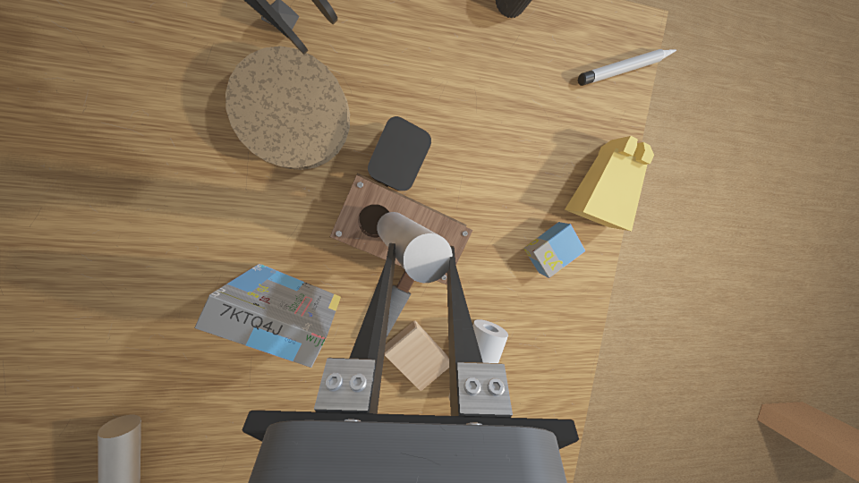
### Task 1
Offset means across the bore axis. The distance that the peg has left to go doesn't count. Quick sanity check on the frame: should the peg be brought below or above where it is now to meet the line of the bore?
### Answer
Above
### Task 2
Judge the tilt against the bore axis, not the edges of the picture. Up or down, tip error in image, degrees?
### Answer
Up 2°
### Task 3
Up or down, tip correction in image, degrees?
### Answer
Down 2°
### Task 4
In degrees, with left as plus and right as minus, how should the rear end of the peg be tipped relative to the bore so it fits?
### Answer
+8°
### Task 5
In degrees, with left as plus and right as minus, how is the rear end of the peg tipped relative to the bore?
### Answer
-8°
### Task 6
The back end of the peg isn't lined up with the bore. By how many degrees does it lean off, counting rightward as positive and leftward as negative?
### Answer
+8°
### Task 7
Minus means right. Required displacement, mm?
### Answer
14 mm
